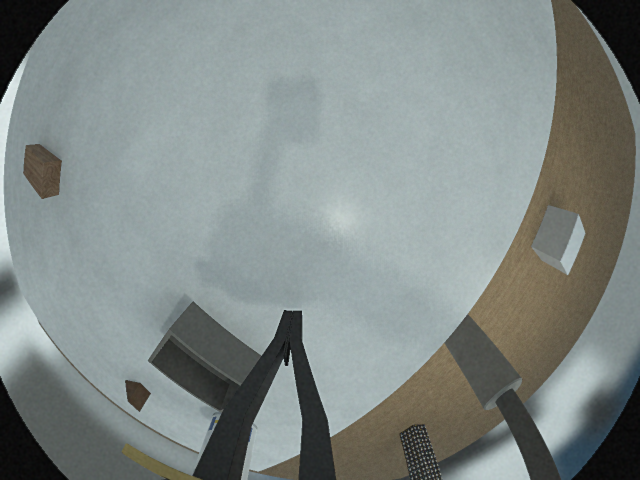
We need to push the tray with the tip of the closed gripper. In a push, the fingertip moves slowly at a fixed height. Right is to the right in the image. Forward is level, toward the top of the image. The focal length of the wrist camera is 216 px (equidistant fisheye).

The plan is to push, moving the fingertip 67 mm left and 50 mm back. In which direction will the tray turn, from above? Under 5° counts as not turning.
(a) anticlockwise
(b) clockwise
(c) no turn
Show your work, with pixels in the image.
The push goes from (293, 315) to (224, 353).
In the image, it goes mostly left.
The center of mass is at (207, 361).
The push's line passes through the center of mass.
Pushing left, through the center of mass, slides it with almost no turn.
Answer: c
